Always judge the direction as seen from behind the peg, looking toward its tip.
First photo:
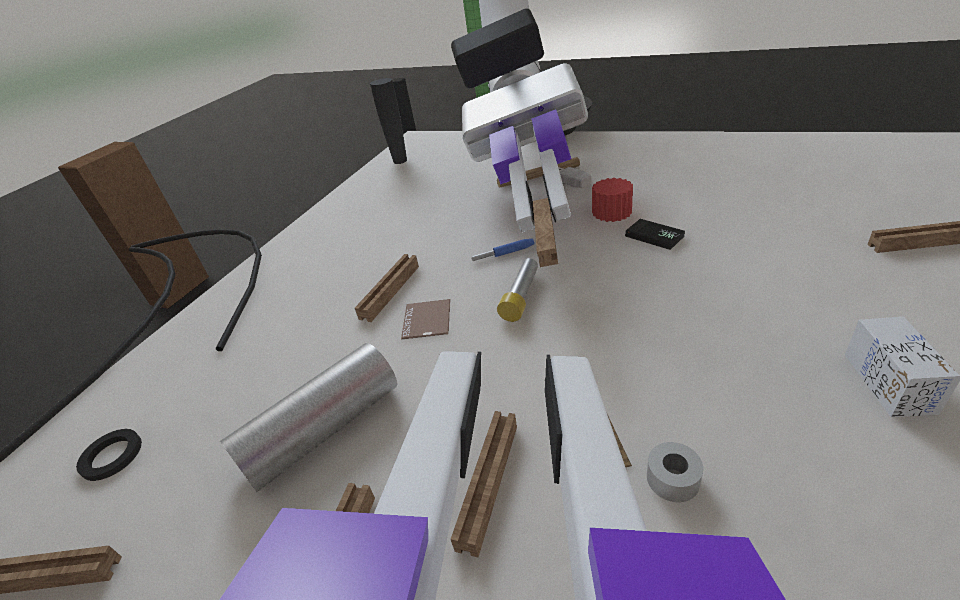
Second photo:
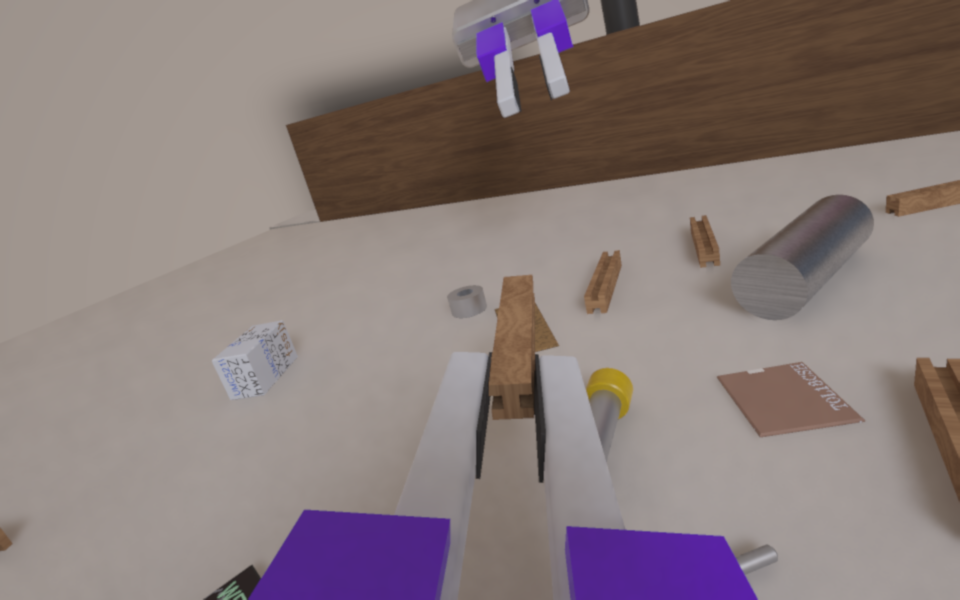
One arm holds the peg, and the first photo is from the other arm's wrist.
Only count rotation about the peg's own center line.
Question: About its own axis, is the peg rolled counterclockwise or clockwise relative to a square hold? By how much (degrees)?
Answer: 8° counterclockwise

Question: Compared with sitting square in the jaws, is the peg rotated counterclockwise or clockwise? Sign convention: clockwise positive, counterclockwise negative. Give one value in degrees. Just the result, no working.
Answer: -8

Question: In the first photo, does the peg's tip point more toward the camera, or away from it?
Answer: toward
